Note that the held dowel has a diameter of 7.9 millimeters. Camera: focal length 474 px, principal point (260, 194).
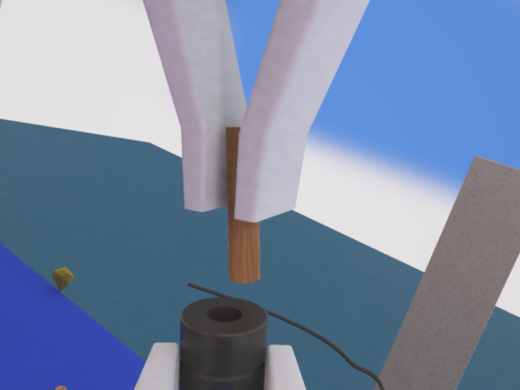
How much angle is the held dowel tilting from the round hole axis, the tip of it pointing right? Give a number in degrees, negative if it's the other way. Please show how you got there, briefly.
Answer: Tip at (244, 278)
10 mm back along its center line: (244, 239)
If it were straight, that would be at (246, 240)
The difference has a component of 2.4 px left
At about 4.02 px/mm, that's 2.4 / 4.02 = 0.6 mm
Its back end leans asin(0.6 / 10) = 3° that way, so its tip points right
Answer: +3
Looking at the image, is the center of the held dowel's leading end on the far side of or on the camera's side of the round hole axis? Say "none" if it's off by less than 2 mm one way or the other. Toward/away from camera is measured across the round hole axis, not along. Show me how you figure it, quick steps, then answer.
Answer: Tip at (244, 278), round hole at (224, 314)
Gap along the axis ≈ 4.2 mm
Pushed straight in, it lands at (243, 294)
Its miss has a component of 20.6 px away from the camera
Scale that way ≈ 1.73 px/mm
Offset = 20.6 / 1.73 = 11.9 mm
Answer: Far side
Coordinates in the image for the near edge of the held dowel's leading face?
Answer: (244, 283)
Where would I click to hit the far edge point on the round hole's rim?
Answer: (225, 306)
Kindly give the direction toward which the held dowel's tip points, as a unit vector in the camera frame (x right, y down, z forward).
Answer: [0.01, 0.99, 0.15]
